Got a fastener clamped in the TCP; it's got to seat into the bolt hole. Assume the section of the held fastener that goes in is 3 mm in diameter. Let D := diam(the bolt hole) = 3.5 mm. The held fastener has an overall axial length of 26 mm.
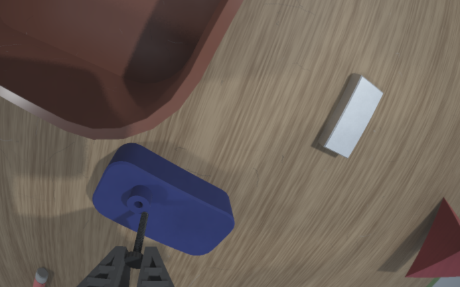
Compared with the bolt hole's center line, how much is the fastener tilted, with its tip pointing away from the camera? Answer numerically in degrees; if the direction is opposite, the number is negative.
-0.1
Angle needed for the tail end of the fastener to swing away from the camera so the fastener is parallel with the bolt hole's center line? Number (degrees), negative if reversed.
-0.1
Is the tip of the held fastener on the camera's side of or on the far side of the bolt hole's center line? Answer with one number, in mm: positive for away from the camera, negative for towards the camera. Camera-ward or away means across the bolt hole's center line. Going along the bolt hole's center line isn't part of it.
4
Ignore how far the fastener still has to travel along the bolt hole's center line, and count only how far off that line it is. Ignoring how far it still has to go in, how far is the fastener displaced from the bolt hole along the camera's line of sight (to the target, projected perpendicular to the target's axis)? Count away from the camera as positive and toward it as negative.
+4 mm
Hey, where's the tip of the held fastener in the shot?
[145, 214]
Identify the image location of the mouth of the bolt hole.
[138, 205]
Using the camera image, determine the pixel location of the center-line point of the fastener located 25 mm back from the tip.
[135, 261]
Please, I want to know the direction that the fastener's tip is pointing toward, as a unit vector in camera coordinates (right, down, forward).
[-0.07, -0.36, 0.93]
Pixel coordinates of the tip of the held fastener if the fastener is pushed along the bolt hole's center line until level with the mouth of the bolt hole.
[145, 213]
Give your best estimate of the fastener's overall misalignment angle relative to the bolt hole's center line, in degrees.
0.1 degrees
